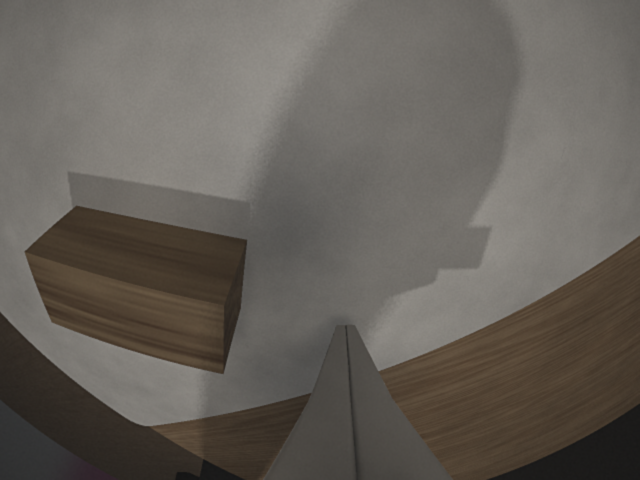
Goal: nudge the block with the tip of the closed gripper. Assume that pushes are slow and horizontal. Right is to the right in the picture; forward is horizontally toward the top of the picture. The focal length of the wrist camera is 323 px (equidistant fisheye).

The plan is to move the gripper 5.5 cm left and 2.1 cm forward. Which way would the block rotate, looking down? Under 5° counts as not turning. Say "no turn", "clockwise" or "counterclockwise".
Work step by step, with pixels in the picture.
The push goes from (345, 331) to (213, 294).
In the picture, it goes mostly left.
The center of mass is at (137, 285). Projected to the push's height, it's at (145, 271).
The push's line passes through the center of mass.
Pushing left, through the center of mass, slides it with almost no turn.
Answer: no turn
